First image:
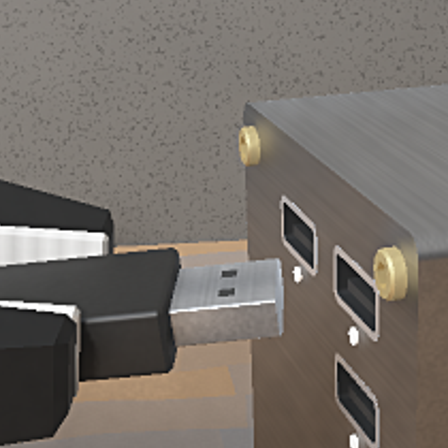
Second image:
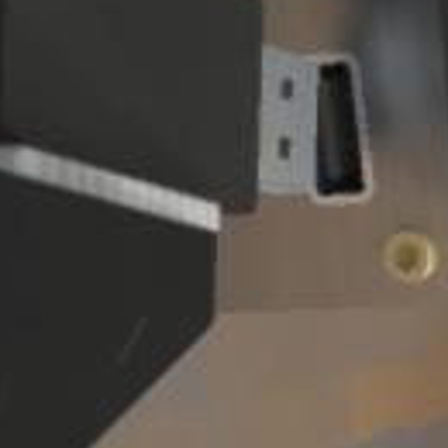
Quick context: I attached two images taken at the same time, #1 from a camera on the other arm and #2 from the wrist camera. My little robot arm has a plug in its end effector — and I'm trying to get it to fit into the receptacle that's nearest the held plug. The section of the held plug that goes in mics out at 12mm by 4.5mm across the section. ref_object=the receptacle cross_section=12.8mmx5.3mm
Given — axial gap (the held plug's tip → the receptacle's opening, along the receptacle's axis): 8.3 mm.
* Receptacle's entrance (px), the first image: (355, 291)
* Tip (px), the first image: (280, 296)
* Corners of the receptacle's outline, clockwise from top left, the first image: (336, 252), (375, 289), (375, 334), (336, 293)
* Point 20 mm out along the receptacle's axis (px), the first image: (182, 315)
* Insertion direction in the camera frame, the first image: [0.96, -0.12, 0.26]
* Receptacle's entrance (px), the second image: (333, 130)
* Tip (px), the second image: (297, 129)
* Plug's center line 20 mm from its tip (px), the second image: (173, 93)
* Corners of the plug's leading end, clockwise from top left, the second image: (278, 65), (320, 62), (315, 193), (274, 194)
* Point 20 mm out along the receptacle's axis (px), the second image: (244, 168)
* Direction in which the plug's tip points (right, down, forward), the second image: [0.51, -0.04, 0.86]
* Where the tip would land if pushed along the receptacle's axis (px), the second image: (331, 114)
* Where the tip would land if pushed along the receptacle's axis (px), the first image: (350, 286)
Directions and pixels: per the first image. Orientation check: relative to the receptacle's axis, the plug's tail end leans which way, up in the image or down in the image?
Up
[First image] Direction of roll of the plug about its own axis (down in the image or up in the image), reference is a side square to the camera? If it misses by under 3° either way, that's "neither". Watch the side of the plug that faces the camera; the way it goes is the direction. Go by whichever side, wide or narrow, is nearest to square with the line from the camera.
Down
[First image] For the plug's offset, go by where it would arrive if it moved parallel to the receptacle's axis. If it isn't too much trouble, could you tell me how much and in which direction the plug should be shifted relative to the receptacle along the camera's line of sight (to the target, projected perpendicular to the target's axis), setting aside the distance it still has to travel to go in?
1.4 mm toward the camera
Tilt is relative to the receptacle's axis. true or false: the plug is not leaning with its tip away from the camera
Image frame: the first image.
true
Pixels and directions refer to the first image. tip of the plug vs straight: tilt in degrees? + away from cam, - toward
-19°
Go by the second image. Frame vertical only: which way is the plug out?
Toward the top
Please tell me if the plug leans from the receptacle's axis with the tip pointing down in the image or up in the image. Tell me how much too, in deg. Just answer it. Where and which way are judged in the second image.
19° down
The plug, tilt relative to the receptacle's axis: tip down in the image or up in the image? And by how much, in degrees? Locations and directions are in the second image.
19° down
